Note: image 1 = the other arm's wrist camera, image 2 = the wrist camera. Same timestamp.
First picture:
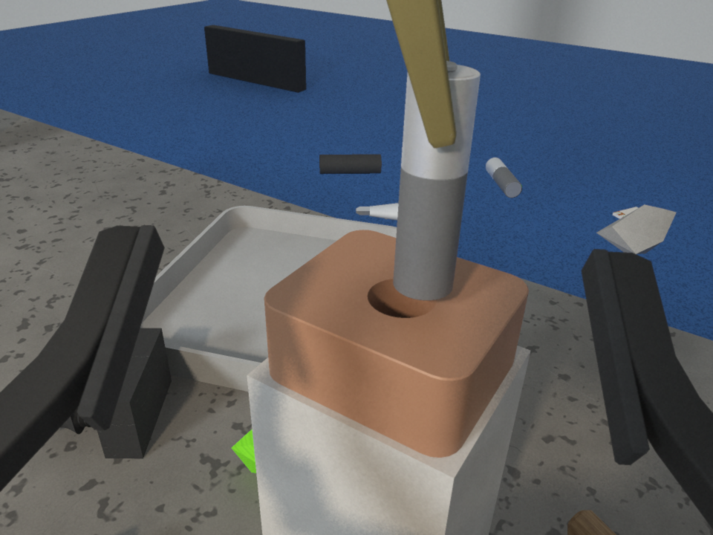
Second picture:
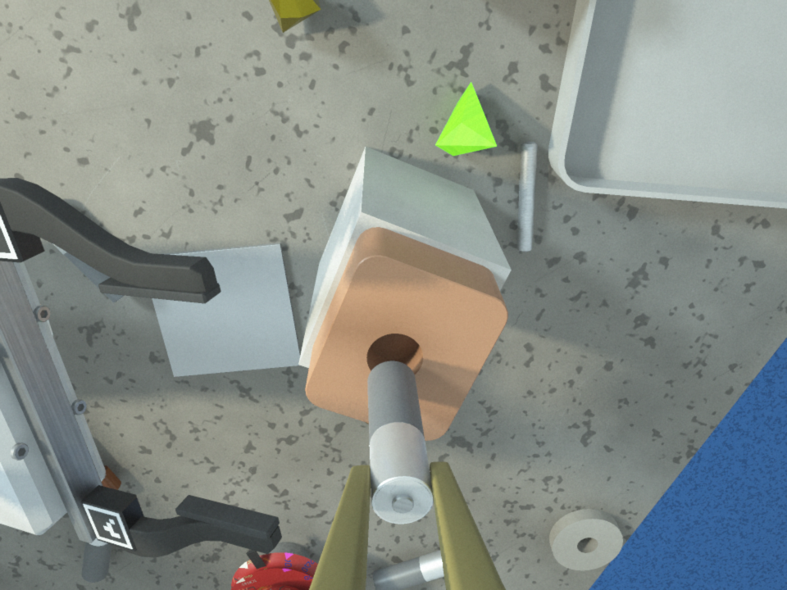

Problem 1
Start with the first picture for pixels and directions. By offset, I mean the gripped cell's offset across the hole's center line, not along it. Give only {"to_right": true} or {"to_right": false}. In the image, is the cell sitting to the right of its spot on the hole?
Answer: {"to_right": true}
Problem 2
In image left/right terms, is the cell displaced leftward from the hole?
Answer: No
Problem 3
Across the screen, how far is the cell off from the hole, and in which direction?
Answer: 4.8 mm to the right
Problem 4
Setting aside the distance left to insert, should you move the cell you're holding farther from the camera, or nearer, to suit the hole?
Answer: Farther
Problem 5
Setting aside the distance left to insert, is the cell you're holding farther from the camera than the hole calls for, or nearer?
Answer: Nearer
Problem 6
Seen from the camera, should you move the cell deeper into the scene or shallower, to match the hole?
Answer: Deeper
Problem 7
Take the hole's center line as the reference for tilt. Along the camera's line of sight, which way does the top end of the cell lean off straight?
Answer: Away from the camera
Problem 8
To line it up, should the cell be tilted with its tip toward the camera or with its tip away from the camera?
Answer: Tilt it 2° with its tip away from the camera.
